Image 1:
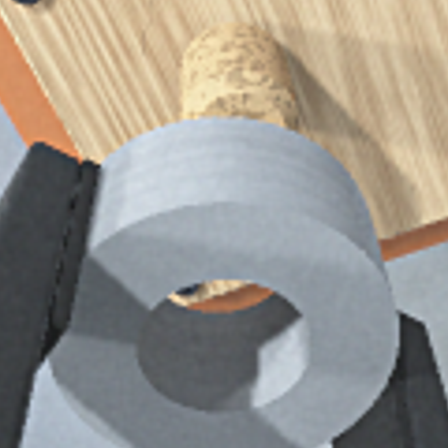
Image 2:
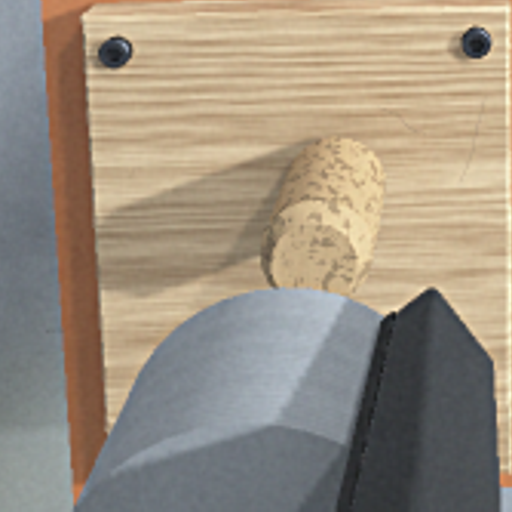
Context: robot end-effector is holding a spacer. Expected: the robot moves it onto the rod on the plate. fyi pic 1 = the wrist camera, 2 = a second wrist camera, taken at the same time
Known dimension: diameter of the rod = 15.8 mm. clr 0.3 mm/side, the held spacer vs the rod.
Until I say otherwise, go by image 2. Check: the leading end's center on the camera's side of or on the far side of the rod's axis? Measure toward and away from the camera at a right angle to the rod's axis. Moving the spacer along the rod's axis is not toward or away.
Camera's side

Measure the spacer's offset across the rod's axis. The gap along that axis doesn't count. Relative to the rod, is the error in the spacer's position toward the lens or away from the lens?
Toward the lens

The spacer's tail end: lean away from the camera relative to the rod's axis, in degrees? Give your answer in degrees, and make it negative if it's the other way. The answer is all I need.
0
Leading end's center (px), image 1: (219, 252)
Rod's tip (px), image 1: (240, 132)
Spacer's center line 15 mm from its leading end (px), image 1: (223, 346)
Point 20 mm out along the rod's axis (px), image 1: (248, 217)
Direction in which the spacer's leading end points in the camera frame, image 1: [-0.03, -0.56, 0.83]
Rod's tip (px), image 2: (314, 263)
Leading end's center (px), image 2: (287, 434)
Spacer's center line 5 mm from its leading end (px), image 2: (275, 482)
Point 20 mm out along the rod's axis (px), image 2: (280, 387)
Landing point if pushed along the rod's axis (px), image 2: (334, 243)
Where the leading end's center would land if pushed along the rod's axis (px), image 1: (212, 122)

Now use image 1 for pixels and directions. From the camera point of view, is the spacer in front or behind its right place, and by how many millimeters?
In front, 1.9 mm

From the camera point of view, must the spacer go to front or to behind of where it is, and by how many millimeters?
To behind, 1.9 mm
